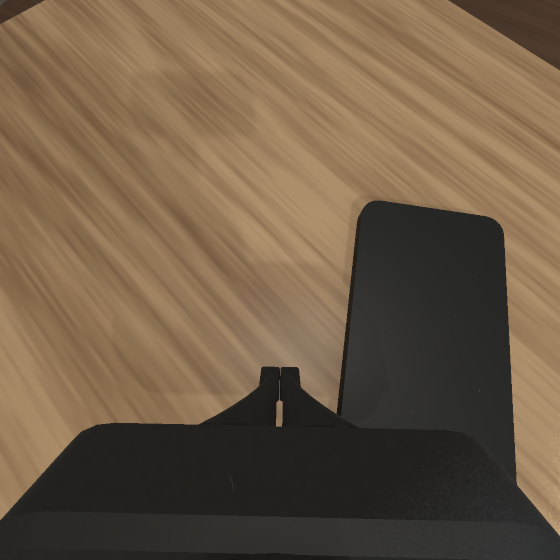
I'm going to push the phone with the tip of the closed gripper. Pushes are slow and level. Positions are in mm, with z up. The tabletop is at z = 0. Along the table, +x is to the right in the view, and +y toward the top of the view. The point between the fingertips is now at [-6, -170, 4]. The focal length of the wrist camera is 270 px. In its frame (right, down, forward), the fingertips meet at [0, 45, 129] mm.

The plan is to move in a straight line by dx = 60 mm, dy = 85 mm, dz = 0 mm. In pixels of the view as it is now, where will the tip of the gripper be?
[386, 214]

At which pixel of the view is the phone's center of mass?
[423, 355]

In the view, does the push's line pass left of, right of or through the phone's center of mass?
Left of it

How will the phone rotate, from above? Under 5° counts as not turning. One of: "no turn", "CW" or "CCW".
CW

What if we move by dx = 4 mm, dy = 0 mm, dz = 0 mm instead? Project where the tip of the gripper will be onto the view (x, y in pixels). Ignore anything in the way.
[287, 374]
